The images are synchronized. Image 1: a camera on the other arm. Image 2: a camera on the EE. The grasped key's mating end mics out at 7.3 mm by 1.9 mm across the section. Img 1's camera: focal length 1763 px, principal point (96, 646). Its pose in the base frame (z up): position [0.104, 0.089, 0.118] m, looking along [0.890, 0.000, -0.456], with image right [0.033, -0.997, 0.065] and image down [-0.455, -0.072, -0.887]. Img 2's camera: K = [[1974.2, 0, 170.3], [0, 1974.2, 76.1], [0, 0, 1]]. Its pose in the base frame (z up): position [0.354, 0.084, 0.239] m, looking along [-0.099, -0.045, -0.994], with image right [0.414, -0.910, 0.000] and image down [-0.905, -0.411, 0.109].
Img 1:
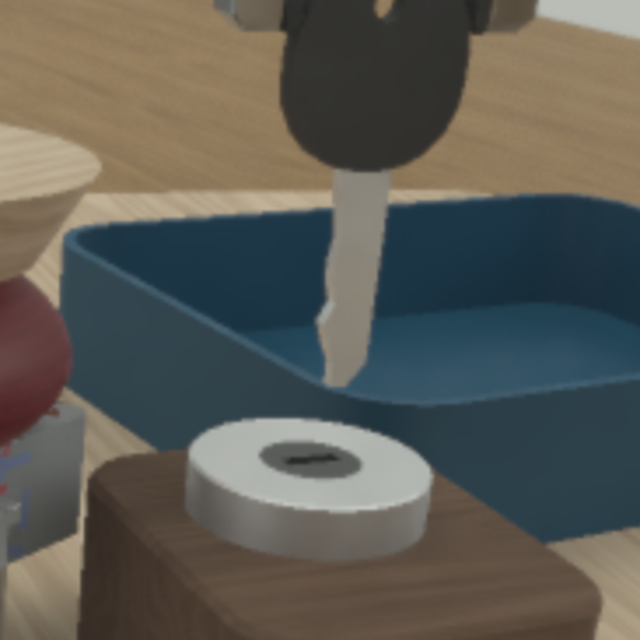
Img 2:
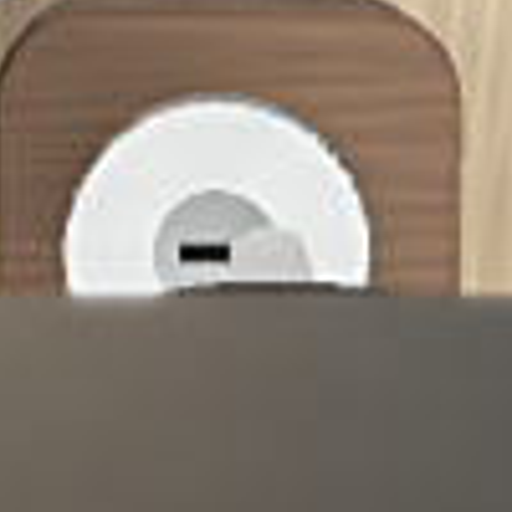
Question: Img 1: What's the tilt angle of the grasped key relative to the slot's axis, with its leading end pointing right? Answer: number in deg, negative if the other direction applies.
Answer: 0
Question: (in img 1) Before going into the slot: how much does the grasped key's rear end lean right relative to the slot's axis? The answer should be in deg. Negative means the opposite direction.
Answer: 0
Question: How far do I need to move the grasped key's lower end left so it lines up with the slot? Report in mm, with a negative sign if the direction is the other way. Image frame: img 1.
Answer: 1.8
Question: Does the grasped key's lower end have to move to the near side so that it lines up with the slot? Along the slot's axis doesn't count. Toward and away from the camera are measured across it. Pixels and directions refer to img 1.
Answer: Yes
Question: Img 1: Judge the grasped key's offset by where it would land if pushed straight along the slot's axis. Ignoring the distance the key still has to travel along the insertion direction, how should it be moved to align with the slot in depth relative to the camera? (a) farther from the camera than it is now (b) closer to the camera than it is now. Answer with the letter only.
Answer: b
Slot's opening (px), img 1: (310, 459)
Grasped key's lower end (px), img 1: (334, 384)
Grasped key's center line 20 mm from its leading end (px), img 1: (354, 230)
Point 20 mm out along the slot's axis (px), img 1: (329, 309)
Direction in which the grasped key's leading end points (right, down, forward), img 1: [-0.06, 0.89, 0.46]
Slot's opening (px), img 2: (216, 253)
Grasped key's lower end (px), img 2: (261, 236)
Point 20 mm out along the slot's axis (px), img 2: (221, 295)
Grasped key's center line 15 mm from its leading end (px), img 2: (268, 267)
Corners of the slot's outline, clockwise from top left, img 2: (179, 242), (253, 242), (253, 264), (179, 264)
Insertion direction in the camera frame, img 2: [0.00, -0.11, 0.99]
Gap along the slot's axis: 8.7 mm
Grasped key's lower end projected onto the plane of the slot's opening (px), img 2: (257, 220)
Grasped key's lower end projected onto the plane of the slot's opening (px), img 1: (326, 447)
